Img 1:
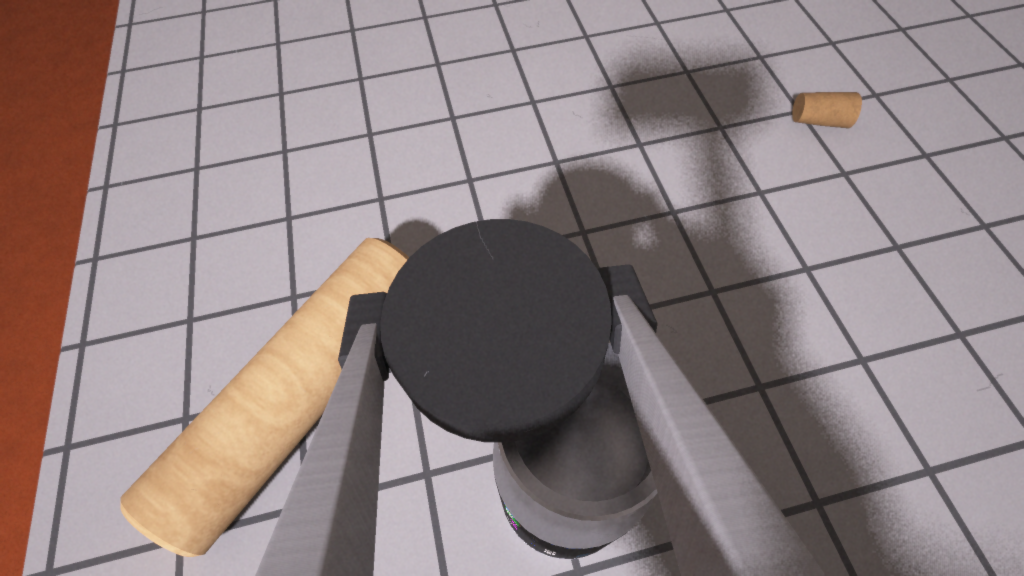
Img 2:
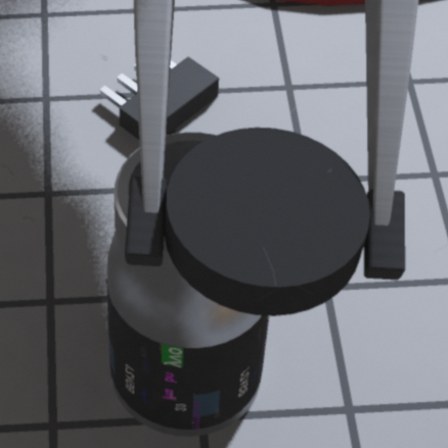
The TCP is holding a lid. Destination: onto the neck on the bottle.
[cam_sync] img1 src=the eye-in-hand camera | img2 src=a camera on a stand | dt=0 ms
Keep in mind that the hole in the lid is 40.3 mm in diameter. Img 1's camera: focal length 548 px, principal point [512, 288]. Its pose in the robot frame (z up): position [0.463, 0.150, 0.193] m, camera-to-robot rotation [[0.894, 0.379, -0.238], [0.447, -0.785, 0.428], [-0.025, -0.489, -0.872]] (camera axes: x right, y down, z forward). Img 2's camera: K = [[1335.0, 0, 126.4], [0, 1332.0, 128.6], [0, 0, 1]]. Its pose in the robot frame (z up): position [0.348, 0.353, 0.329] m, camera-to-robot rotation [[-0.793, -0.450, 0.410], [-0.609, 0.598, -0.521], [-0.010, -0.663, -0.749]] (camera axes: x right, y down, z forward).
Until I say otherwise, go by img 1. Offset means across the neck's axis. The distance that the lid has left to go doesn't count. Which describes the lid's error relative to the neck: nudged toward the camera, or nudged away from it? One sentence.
It's nudged away from the camera.
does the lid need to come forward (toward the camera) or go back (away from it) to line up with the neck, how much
forward, 14.3 mm
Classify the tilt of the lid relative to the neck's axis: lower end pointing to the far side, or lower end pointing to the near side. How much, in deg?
0°
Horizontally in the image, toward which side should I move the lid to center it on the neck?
The right.
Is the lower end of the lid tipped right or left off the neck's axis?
Right
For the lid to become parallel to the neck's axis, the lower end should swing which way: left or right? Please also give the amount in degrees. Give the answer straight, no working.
2° left
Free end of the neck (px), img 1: [587, 421]
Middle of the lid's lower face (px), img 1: [499, 336]
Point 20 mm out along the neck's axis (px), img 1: [598, 390]
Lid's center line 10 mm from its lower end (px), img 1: [495, 315]
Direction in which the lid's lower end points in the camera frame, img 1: [0.06, 0.48, 0.87]
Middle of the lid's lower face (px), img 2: [262, 233]
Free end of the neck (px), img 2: [193, 189]
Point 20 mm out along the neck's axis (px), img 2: [195, 134]
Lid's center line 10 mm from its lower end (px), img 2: [267, 206]
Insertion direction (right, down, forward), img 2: [0.01, 0.66, 0.75]
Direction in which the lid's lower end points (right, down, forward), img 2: [-0.02, 0.66, 0.75]
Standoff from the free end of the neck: 7.7 mm
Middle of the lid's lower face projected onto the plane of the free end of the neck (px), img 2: [260, 254]
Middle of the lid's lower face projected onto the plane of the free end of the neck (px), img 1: [501, 350]
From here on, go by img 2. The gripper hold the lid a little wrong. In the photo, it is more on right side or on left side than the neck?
Right side
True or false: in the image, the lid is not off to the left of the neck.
True
